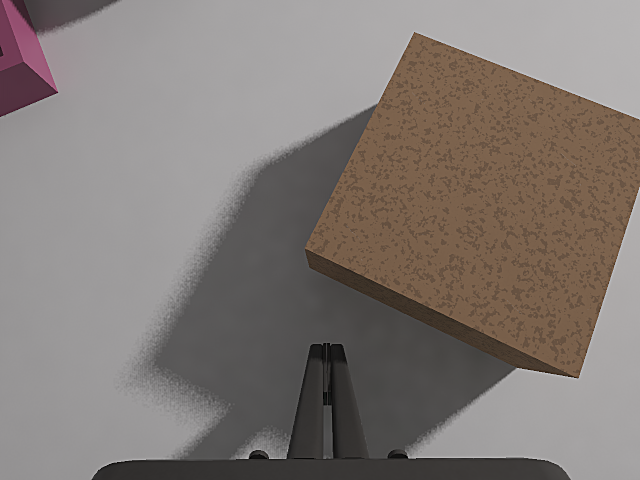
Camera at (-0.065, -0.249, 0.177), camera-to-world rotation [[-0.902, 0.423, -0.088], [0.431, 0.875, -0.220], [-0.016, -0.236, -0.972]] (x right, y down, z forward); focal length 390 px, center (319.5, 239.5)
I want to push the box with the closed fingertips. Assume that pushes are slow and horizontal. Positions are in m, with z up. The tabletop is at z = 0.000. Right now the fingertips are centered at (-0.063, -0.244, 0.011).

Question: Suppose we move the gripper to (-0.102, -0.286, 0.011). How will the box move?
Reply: It slides, and turns clockwise by about 20° (seen from above).

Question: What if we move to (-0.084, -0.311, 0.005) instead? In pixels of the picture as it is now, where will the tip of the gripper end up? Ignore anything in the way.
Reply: (305, 192)

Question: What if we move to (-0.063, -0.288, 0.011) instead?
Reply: (282, 254)
